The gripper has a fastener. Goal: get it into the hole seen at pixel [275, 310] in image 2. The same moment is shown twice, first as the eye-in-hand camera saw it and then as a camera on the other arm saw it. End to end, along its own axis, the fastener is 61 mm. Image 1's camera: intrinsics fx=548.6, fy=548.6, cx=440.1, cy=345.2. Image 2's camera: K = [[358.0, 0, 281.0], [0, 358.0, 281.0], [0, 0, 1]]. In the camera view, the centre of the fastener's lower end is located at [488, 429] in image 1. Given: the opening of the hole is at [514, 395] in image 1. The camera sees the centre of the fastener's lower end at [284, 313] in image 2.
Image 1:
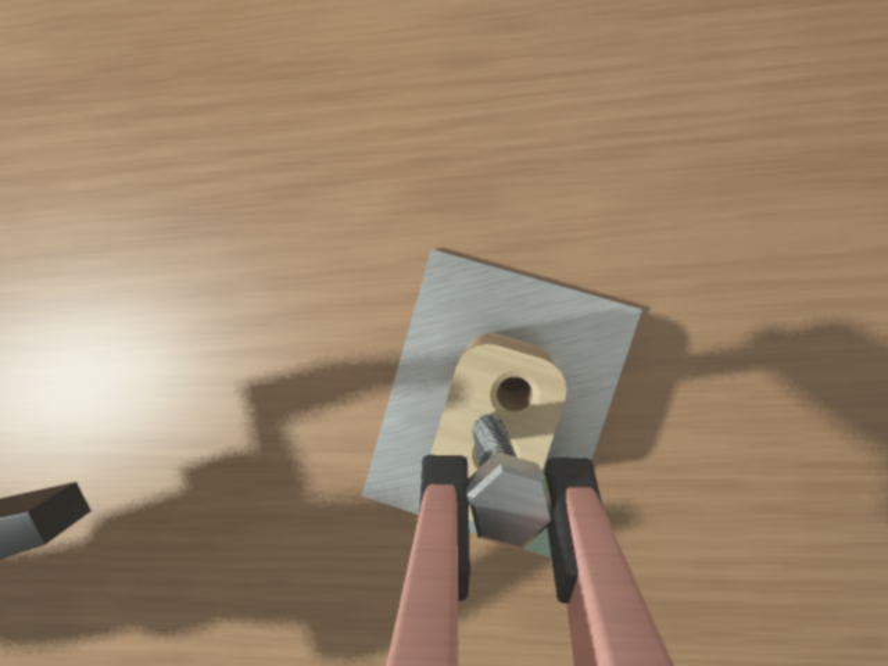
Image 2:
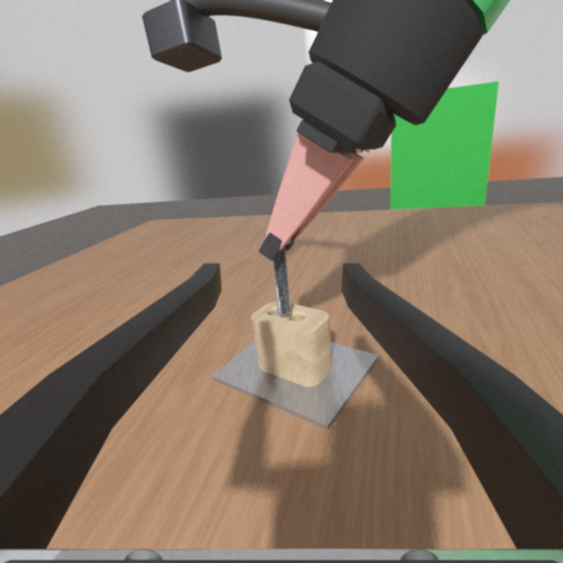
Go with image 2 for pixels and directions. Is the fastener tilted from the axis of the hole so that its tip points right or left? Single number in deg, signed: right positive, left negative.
-2.1
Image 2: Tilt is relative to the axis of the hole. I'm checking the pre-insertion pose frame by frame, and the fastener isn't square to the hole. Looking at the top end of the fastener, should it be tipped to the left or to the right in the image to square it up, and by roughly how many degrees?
To the left, about 2.1°
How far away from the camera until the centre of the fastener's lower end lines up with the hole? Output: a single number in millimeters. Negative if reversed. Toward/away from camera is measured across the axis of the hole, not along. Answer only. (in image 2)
11
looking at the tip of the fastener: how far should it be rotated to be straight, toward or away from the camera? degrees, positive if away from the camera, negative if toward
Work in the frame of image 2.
+5.3°
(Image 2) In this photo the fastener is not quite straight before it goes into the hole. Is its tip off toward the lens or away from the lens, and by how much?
Toward the lens, 5.3°
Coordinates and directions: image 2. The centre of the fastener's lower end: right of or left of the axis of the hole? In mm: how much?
Right, 6 mm
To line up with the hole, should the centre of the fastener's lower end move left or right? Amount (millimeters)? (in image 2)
Left, 6 mm
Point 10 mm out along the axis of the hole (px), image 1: [515, 401]
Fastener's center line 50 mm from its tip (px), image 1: [505, 488]
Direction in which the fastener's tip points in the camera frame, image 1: [0.01, -0.10, 0.99]
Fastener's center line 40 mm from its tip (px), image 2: [279, 260]
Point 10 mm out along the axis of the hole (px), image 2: [273, 299]
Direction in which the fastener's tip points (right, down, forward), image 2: [0.08, 0.95, 0.31]
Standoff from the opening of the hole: 3 mm
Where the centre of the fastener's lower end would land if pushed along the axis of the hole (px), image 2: [284, 316]
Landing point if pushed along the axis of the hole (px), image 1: [488, 427]
